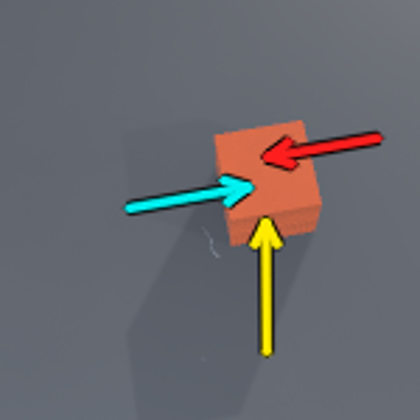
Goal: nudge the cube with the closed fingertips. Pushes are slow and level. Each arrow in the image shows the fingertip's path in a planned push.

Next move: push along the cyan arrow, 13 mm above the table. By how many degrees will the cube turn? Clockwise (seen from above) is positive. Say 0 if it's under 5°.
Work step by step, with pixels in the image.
The push goes from (129, 208) to (247, 187).
In the image, it goes mostly right.
The center of mass is at (265, 184).
The push's line passes through the center of mass.
Pushing right, through the center of mass, slides it with almost no turn.
Answer: 0
